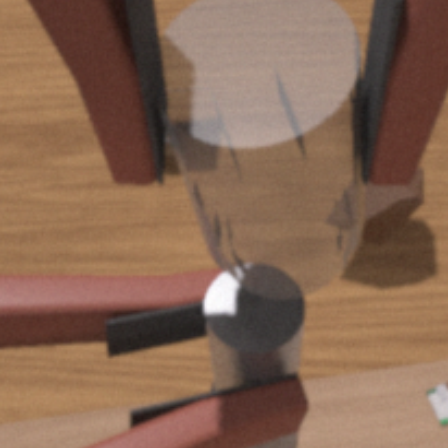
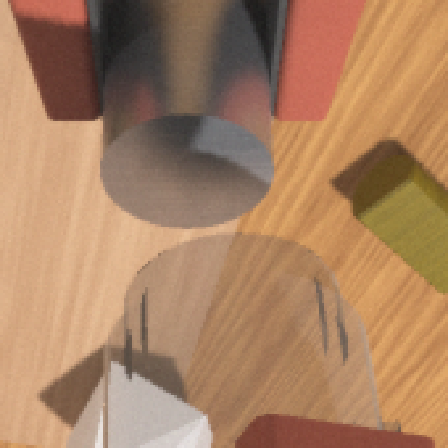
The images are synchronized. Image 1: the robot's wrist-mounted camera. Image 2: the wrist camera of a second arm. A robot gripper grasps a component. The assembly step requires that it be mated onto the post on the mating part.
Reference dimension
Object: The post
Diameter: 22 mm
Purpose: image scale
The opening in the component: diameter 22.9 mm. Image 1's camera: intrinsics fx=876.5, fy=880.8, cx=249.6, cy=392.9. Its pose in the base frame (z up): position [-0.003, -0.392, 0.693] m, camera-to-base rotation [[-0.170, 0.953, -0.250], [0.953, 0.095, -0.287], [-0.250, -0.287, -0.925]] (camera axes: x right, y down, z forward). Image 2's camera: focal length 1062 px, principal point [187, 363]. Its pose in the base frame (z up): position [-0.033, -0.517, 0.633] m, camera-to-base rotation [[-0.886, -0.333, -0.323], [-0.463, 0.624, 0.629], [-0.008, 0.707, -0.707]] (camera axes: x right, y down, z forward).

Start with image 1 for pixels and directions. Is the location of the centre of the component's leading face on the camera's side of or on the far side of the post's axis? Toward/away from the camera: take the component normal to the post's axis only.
far side
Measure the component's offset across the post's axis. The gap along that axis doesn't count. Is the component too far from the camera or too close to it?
Too far from the camera, by 8 mm.
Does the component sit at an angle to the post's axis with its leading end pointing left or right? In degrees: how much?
7.0 degrees right
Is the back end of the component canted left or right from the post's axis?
left
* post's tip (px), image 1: [255, 307]
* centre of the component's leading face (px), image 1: [286, 240]
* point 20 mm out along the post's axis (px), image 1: [254, 259]
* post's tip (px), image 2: [187, 175]
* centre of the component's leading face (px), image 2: [231, 306]
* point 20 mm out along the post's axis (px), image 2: [187, 307]
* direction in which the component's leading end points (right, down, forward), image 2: [-0.04, -0.80, 0.60]
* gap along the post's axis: 14 mm
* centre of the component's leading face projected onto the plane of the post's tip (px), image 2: [229, 217]
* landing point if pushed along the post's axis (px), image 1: [284, 275]
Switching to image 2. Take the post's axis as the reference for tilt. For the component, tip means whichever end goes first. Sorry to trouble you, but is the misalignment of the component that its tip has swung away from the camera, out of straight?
Yes
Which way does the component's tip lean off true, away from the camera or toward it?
Away
